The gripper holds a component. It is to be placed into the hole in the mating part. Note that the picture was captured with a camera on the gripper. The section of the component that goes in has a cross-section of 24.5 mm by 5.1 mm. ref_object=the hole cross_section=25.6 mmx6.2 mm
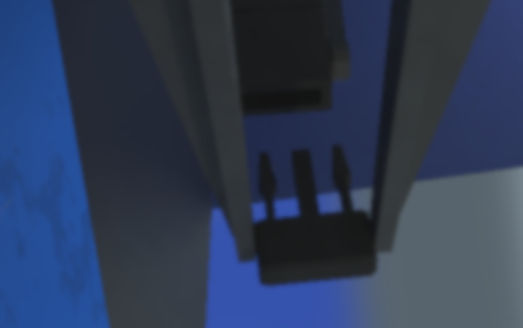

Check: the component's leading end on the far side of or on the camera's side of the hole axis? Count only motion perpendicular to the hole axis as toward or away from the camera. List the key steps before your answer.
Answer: Leading end at (300, 155), hole at (270, 100)
Gap along the axis ≈ 2.4 mm
Pushed straight in, it lands at (299, 147)
Its miss has a component of 49.9 px away from the camera
Scale that way ≈ 2.48 px/mm
Offset = 49.9 / 2.48 = 20.1 mm
Final answer: far side
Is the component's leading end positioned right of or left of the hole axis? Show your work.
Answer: Leading end at (300, 155), hole at (270, 100)
Gap along the axis ≈ 2.4 mm
Pushed straight in, it lands at (299, 147)
Its miss has a component of 25.9 px right
Scale that way ≈ 3.85 px/mm
Offset = 25.9 / 3.85 = 6.7 mm
Final answer: right
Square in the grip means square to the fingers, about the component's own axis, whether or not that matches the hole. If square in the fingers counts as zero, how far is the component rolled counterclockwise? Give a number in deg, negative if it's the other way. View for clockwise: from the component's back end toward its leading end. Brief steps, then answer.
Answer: Across its leading end, its midline runs from (259, 159) to (341, 150)
Square in the fingers, that would run from (259, 159) to (341, 151)
So it's rolled about 0°
Final answer: 0
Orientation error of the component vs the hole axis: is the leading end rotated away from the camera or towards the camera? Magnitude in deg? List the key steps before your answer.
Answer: Leading end at (300, 155)
30 mm back along its center line: (313, 240)
If it were straight, that would be at (308, 250)
The difference has a component of 8.5 px towards the camera
At about 2.05 px/mm, that's 8.5 / 2.05 = 4.1 mm
Its back end leans asin(4.1 / 30) = 8° that way, so its leading end points away from the camera
Final answer: away, 8 degrees
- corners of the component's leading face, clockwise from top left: (259, 152), (341, 144), (341, 157), (260, 165)
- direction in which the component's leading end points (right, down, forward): [-0.08, -0.79, 0.61]
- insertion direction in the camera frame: [-0.05, -0.87, 0.49]
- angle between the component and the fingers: 83 degrees
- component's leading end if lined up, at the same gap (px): (270, 107)
